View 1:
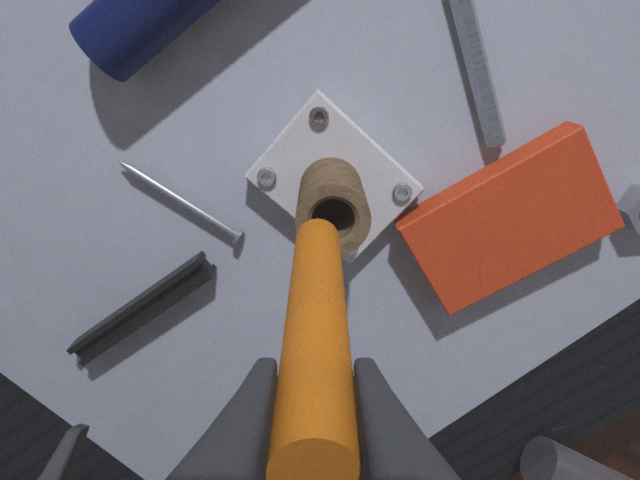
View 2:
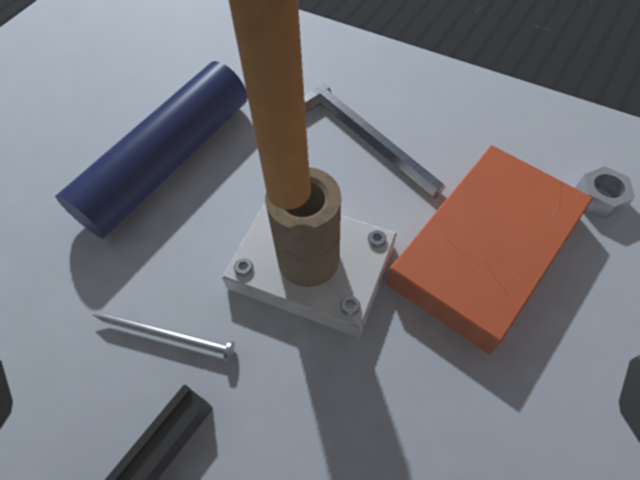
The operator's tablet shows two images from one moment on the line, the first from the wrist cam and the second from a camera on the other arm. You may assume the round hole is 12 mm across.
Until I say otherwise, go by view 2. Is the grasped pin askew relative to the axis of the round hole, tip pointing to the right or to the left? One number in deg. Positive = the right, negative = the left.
0

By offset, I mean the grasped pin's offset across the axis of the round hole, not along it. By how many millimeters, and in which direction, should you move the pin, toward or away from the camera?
3.2 mm away from the camera

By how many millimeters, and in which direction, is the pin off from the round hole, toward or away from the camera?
3.2 mm toward the camera

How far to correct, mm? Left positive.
-3.6 mm

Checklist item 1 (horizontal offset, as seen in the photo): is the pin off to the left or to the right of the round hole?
Left

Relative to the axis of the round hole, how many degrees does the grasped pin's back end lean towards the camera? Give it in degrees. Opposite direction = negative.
0

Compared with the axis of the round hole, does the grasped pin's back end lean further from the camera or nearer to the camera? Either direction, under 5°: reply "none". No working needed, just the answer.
none
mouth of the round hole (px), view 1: [333, 221]
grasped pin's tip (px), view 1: [317, 239]
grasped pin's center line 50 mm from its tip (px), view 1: [316, 347]
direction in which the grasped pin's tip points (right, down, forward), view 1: [0.00, -0.36, 0.93]
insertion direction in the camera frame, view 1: [0.00, -0.36, 0.93]
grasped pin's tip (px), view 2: [288, 191]
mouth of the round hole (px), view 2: [303, 196]
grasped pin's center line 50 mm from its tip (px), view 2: [264, 9]
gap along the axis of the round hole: 7.4 mm
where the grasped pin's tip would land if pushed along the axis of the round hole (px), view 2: [290, 207]
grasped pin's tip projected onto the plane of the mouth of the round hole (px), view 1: [317, 229]
